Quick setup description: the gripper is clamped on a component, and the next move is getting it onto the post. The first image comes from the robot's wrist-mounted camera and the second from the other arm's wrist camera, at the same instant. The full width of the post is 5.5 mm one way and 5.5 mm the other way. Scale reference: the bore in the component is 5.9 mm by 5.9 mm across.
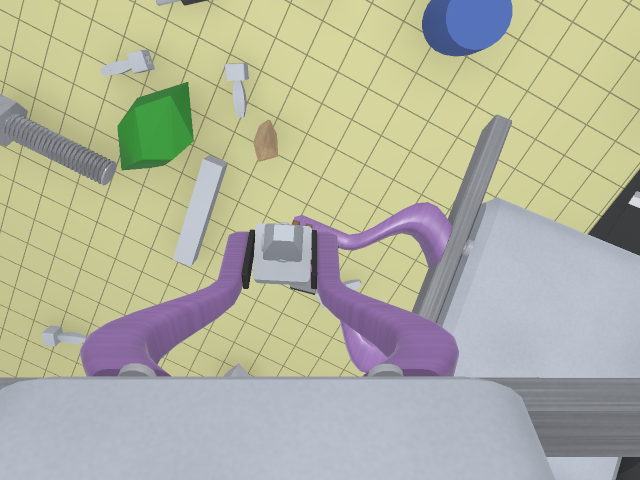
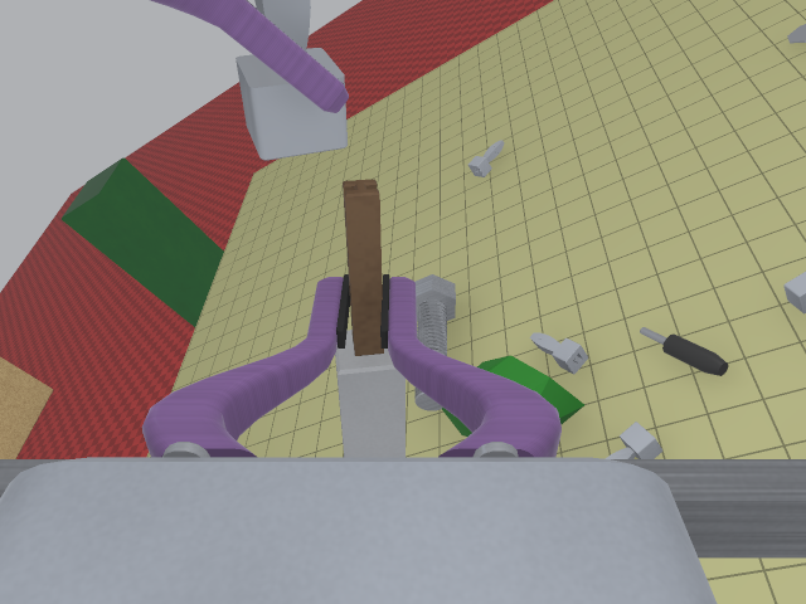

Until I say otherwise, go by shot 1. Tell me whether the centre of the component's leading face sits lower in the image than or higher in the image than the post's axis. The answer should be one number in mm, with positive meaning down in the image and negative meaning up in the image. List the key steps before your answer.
Leading end at [282, 258], post at [300, 231]
Gap along the axis ≈ 8.0 mm
Pushed straight on, it lands at [284, 262]
Its miss has a component of 31.3 px down in the image
Scale that way ≈ 3.66 px/mm
Offset = 31.3 / 3.66 = 8.6 mm
Final answer: +8.6

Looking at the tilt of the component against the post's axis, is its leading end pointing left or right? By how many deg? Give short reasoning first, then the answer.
Leading end at [282, 258]
30 mm back along its center line: [283, 238]
If it were straight, that would be at [273, 235]
The difference has a component of 10.6 px right
At about 5.23 px/mm, that's 10.6 / 5.23 = 2.0 mm
Its rear end leans asin(2.0 / 30) = 4° that way, so its leading end points left
Final answer: Left, 4 degrees

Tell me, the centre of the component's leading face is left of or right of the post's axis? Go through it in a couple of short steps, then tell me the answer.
Leading end at [282, 258], post at [300, 231]
Gap along the axis ≈ 8.0 mm
Pushed straight on, it lands at [284, 262]
Its miss has a component of 15.9 px left
Scale that way ≈ 3.72 px/mm
Offset = 15.9 / 3.72 = 4.3 mm
Final answer: Left

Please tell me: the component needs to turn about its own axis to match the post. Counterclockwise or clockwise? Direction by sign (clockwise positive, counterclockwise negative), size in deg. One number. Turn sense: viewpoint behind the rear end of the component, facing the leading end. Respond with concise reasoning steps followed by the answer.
Across its leading end, its midline runs from [256, 257] to [308, 259]
Matched to the post, that would run from [257, 251] to [307, 265]
So it's rolled about 12° counterclockwise
Final answer: +12

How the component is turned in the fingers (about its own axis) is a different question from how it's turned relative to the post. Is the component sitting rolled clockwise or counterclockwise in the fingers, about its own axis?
Clockwise

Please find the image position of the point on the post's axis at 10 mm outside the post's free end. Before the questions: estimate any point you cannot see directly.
[299, 223]

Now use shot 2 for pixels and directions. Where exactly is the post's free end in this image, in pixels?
[360, 186]

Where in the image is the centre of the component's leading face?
[296, 136]

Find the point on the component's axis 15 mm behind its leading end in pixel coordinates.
[285, 34]

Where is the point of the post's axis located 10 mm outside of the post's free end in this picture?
[357, 125]

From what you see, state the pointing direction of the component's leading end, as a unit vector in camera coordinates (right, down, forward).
[-0.01, 0.77, 0.64]

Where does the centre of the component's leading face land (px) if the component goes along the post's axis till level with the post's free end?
[301, 184]

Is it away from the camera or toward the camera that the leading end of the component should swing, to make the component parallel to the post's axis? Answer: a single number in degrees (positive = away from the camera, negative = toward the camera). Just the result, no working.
-4

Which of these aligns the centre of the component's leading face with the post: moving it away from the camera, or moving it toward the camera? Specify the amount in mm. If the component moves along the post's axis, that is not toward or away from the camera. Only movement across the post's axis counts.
Toward, 1.8 mm

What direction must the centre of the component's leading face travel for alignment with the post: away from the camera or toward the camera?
Toward
